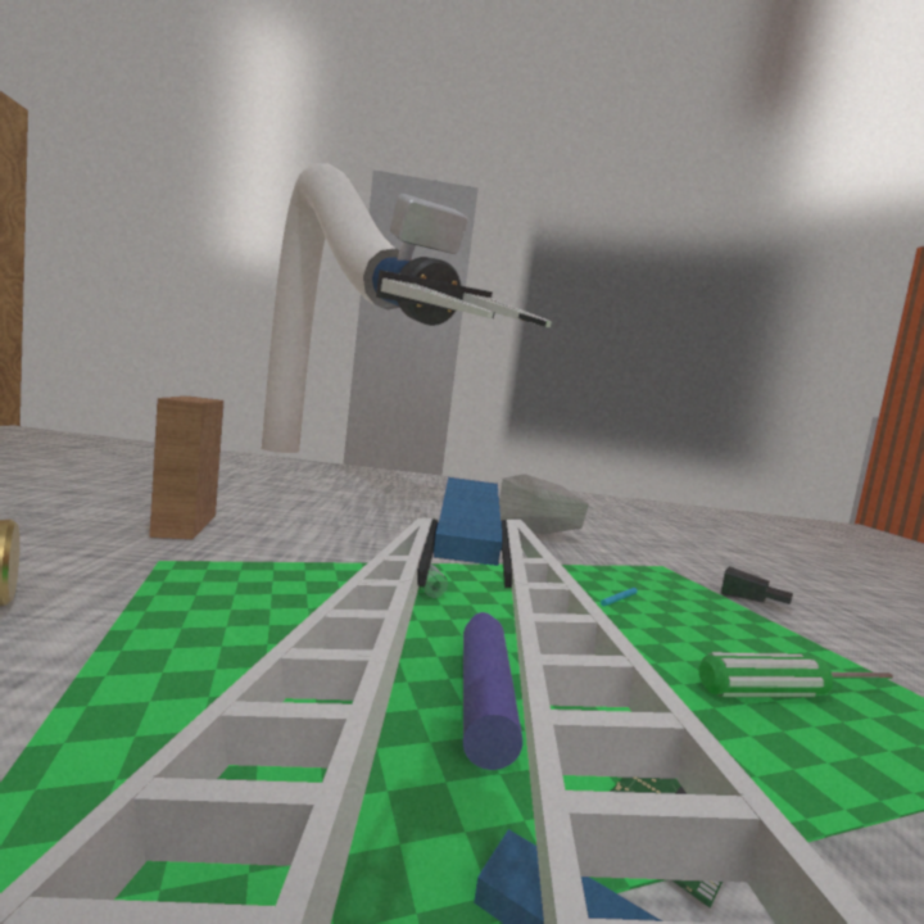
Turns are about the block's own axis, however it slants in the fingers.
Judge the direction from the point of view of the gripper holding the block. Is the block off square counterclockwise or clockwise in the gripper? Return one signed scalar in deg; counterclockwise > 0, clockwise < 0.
-7
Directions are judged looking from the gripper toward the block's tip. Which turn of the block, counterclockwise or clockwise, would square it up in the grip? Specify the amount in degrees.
7° counterclockwise
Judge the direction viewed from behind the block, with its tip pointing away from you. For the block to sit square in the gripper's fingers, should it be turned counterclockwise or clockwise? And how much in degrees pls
7° counterclockwise
